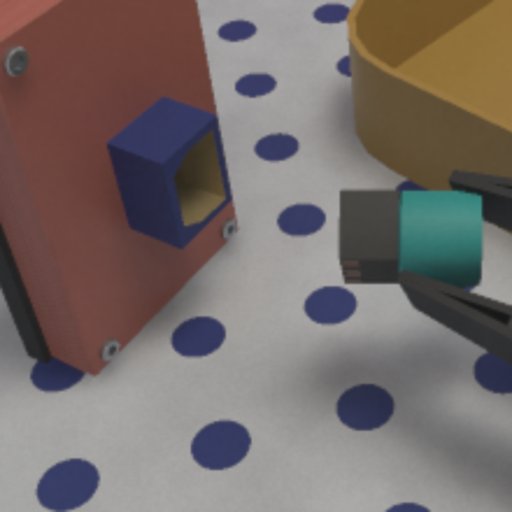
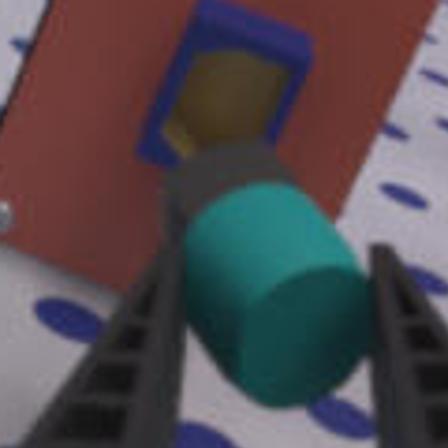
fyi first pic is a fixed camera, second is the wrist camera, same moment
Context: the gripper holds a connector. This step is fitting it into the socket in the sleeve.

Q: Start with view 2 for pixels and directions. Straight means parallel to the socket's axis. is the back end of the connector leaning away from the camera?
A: yes

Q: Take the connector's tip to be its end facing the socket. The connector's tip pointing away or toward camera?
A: toward

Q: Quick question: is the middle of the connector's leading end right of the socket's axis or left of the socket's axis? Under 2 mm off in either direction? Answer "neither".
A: neither

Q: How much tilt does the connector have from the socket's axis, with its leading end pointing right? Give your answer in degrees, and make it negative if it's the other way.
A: -26.9

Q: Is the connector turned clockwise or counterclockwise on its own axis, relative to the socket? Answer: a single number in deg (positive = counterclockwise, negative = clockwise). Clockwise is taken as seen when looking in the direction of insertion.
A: 23.0

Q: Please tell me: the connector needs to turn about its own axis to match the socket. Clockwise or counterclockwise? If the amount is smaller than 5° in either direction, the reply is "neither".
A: Clockwise

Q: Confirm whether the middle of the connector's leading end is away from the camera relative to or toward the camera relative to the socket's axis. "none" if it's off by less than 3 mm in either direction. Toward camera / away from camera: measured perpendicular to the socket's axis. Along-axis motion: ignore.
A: none
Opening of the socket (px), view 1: (199, 183)
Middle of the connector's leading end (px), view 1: (342, 240)
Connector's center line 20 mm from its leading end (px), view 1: (433, 240)
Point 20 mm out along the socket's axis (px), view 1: (269, 209)
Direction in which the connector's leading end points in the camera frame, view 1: [-1.00, 0.00, 0.02]
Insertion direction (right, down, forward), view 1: [-0.87, -0.31, 0.38]
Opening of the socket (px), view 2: (222, 111)
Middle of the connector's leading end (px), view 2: (208, 211)
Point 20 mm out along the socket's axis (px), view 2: (217, 155)
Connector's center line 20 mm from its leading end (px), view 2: (270, 293)
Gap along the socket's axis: 39.6 mm
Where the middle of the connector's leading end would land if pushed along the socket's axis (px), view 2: (220, 116)
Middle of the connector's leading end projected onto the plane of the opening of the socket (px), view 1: (200, 186)

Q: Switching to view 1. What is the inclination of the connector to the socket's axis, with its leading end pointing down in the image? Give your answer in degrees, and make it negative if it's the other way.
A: 20.7

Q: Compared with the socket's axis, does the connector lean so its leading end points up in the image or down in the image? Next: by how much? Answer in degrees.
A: 20.7° down
